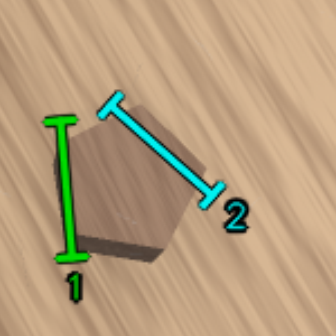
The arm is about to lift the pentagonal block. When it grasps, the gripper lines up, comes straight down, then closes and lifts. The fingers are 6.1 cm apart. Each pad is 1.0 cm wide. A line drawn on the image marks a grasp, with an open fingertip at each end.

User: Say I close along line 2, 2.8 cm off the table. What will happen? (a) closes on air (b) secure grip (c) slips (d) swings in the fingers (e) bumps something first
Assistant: b
